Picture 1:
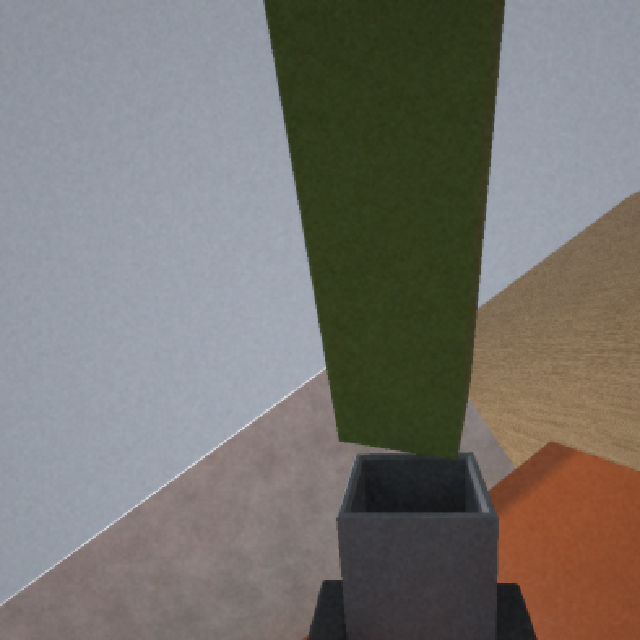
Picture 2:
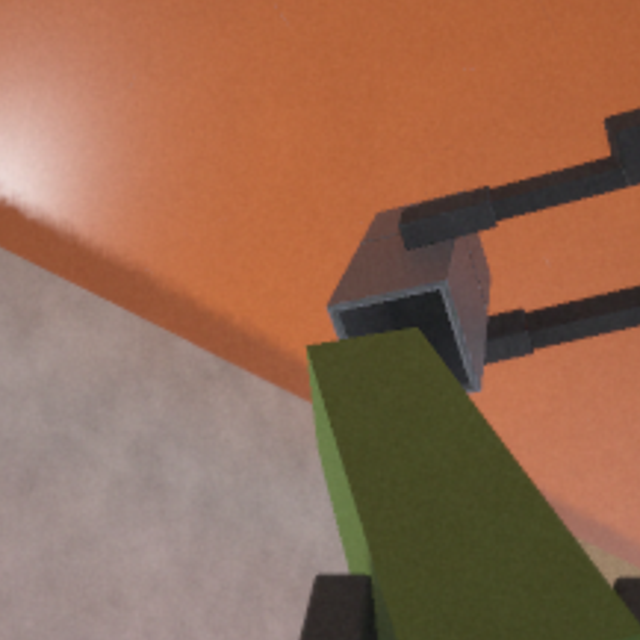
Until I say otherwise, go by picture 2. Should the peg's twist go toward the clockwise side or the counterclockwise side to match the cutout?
counterclockwise
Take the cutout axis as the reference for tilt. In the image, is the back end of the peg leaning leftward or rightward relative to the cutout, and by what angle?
Rightward, 19°
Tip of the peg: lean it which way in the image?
Right
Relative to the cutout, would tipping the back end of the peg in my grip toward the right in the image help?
No
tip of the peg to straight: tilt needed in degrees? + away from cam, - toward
-14°
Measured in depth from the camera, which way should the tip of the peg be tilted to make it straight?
Toward the camera
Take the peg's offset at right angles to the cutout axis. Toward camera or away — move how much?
4.8 mm toward the camera.
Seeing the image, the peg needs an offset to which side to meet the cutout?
The right
